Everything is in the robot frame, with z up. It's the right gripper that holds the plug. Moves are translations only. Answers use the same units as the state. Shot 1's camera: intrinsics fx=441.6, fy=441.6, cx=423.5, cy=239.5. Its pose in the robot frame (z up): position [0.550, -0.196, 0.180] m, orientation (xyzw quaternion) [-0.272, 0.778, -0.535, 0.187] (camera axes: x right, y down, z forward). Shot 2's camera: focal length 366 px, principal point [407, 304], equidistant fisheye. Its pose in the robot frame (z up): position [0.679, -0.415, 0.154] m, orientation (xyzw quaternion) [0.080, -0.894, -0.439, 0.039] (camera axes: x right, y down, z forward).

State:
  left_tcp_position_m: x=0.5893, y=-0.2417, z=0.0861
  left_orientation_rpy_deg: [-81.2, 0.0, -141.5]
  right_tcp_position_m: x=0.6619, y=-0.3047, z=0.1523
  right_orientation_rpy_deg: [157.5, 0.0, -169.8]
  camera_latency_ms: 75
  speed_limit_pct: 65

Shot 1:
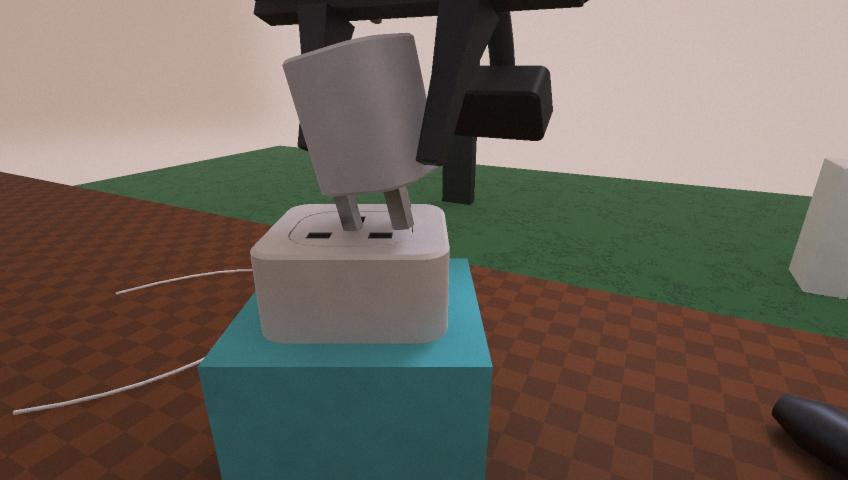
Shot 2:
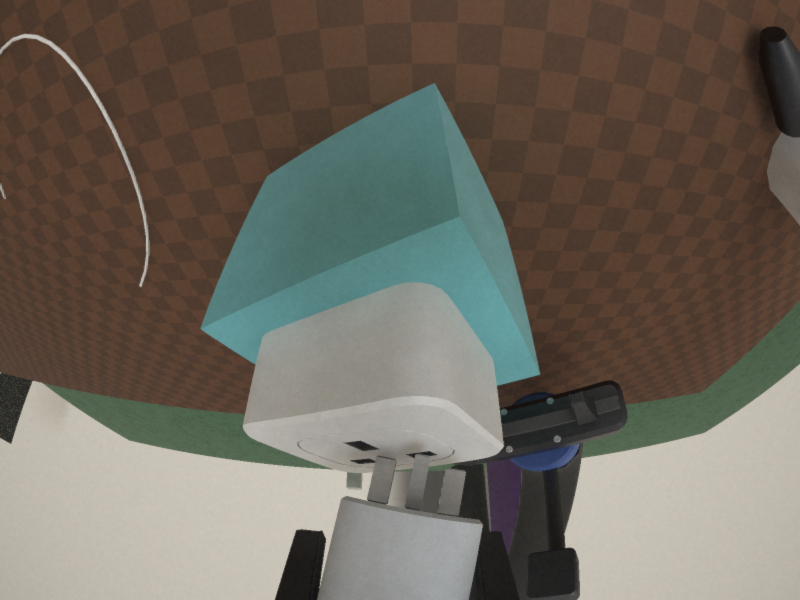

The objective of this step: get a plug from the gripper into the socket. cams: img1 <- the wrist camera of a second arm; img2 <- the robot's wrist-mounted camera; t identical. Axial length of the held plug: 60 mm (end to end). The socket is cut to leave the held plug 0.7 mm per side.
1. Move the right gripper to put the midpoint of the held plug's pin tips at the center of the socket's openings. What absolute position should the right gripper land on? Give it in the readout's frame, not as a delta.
x=0.6747, y=-0.2972, z=0.1485

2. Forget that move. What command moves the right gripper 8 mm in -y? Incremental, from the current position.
x=0.0000, y=-0.0080, z=0.0000

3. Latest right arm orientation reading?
[157.5, 0.0, -169.8]
